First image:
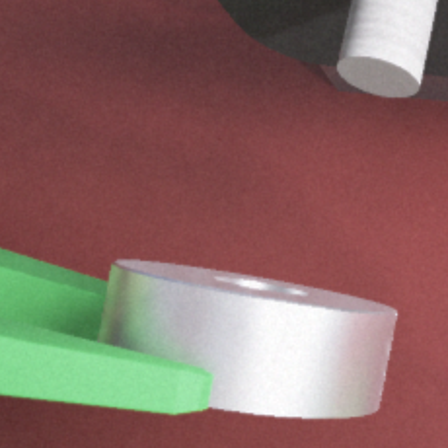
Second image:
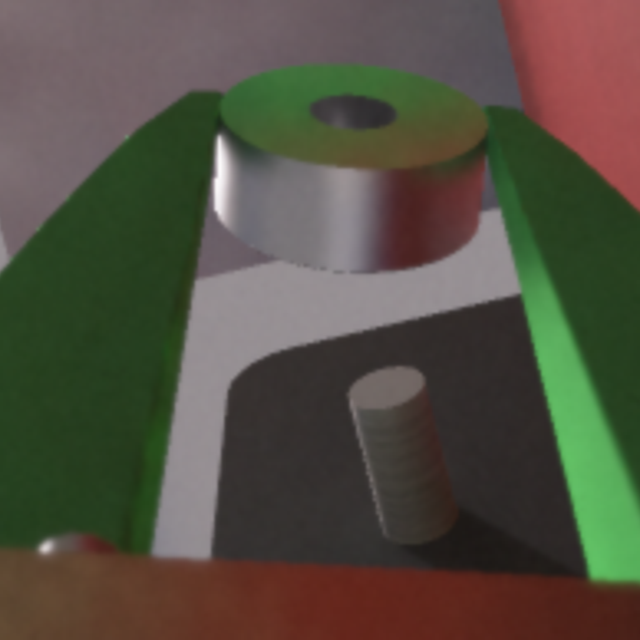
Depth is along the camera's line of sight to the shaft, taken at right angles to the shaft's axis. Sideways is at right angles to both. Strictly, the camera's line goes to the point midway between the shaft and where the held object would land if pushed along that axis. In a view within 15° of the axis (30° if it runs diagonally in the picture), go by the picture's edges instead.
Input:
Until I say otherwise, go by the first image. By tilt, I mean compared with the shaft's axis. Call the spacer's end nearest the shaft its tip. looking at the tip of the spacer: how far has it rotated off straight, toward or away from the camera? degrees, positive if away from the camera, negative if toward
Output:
-17°
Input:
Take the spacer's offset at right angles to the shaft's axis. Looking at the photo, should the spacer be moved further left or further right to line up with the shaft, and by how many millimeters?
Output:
Further right, 8 mm
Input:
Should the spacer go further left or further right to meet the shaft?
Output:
right
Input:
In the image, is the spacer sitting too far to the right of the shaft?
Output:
No
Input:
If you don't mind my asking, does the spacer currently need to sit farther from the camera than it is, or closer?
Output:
closer
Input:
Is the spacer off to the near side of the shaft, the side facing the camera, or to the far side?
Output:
far
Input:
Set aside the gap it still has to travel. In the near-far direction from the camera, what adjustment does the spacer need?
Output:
Move it nearer the camera.
